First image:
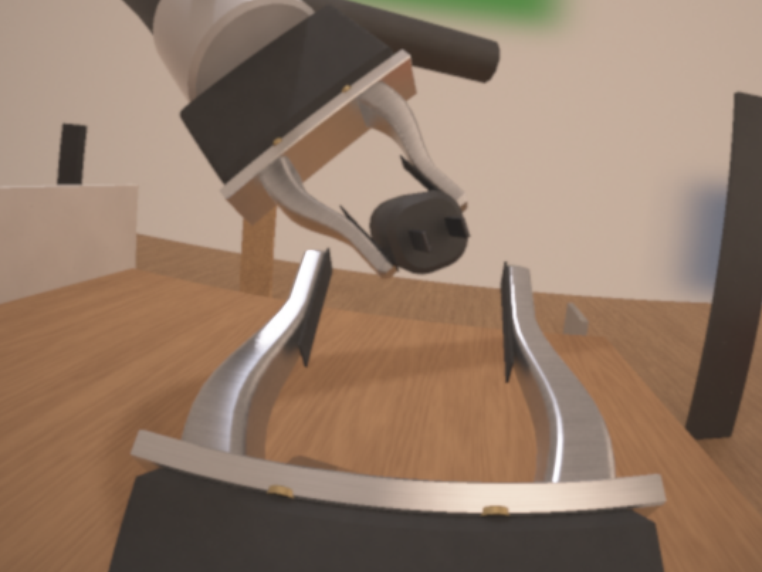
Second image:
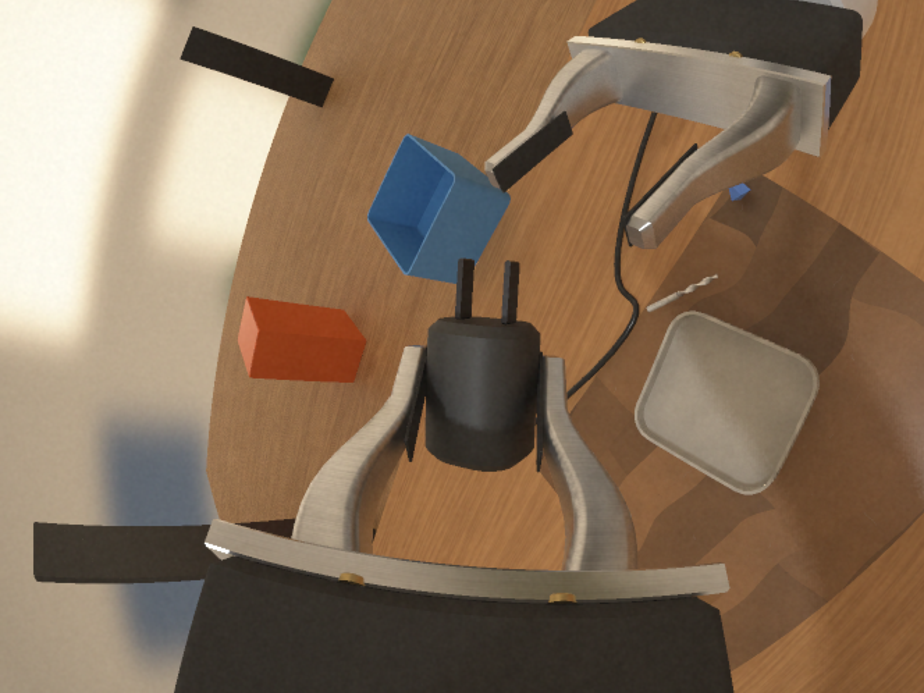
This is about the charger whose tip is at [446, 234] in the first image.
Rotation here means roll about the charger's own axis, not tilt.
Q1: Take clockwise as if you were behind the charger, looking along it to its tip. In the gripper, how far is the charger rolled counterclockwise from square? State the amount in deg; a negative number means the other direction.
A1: +22

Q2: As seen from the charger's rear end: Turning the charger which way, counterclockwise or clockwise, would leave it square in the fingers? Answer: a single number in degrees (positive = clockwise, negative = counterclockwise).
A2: +22

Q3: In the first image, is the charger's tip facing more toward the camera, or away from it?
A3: toward
